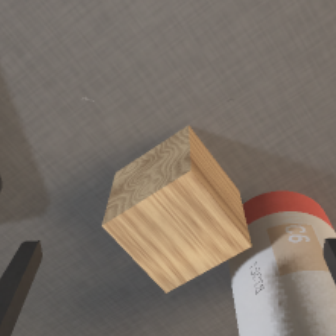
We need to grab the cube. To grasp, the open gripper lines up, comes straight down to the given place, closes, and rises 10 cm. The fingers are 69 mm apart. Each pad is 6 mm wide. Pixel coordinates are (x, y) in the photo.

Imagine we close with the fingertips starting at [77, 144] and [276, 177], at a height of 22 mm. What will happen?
A finger catches its edge, and pushes it aside.
